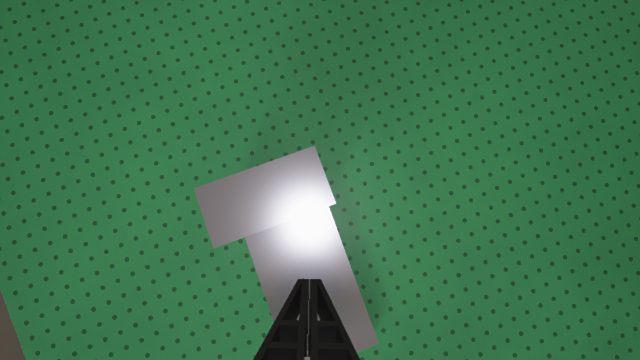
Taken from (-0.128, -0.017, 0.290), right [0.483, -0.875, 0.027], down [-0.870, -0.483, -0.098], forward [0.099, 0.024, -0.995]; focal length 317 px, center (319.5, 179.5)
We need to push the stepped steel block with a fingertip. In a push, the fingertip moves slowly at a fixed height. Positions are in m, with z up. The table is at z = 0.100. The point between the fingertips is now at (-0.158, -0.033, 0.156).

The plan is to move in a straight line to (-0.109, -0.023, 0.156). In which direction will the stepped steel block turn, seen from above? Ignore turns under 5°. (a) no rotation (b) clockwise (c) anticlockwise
c
